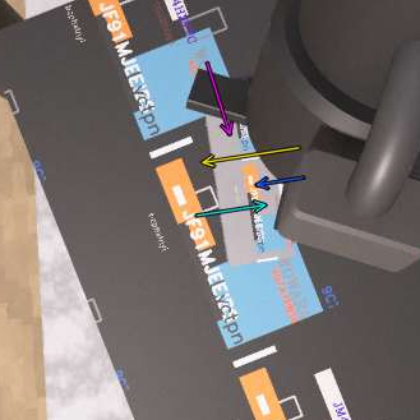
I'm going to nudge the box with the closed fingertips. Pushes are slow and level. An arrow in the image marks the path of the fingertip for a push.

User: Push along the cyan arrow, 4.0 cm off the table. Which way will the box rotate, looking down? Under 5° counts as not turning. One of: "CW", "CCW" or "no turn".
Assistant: CCW
